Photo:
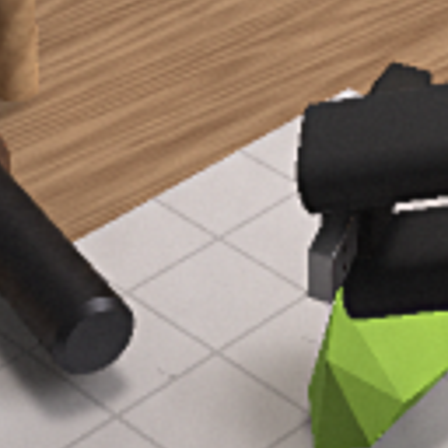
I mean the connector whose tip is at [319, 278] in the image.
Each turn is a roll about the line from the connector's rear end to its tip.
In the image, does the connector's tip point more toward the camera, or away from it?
toward
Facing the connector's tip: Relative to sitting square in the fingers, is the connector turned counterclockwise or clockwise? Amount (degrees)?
16° clockwise
